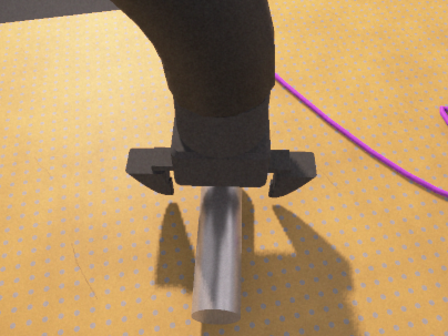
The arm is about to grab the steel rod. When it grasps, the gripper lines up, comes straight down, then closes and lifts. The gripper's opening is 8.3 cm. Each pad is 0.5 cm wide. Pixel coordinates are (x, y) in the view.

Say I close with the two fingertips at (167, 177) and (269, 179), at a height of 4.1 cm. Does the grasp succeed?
No
